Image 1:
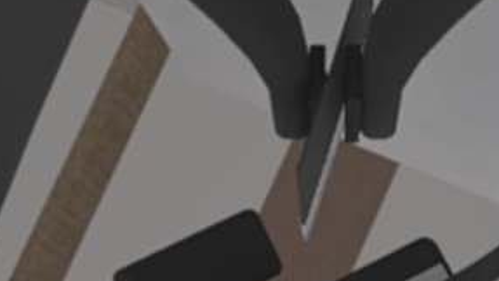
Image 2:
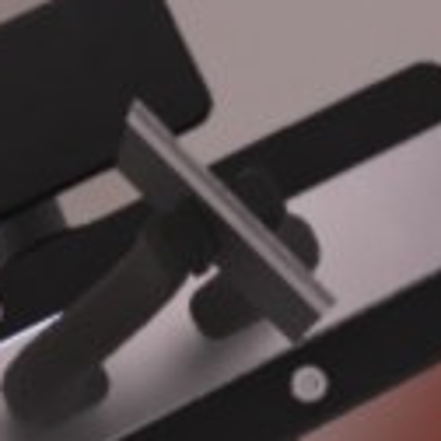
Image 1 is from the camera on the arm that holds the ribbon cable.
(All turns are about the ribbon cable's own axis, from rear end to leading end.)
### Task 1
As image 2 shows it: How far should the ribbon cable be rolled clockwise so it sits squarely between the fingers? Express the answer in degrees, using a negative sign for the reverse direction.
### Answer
17
